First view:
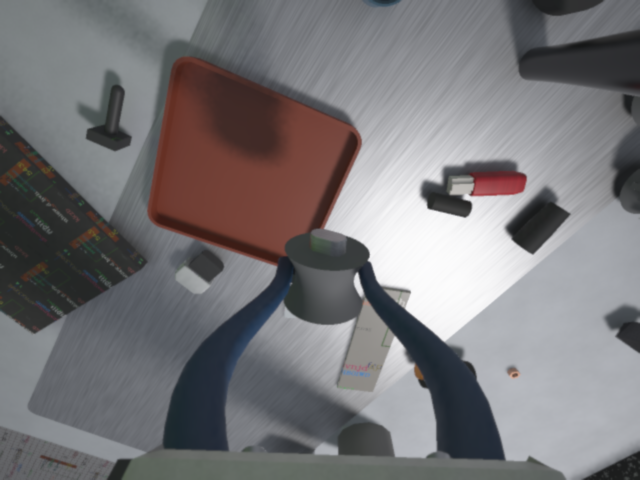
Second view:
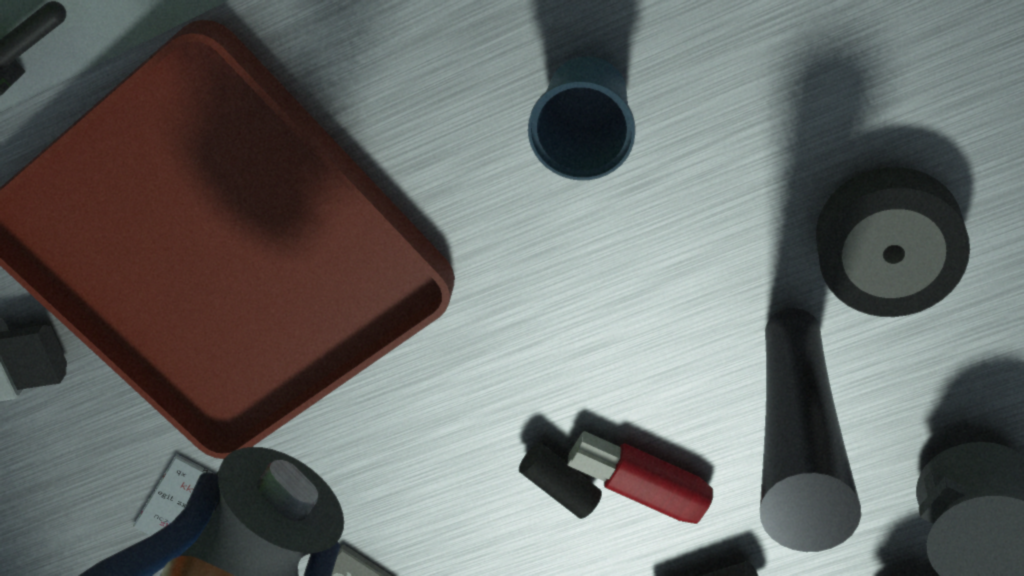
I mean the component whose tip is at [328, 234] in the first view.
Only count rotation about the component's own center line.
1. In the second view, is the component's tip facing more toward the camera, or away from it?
toward
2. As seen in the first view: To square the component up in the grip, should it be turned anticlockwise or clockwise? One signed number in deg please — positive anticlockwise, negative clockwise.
28
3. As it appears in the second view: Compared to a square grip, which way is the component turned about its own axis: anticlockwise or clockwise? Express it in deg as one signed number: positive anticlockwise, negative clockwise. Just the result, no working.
-28
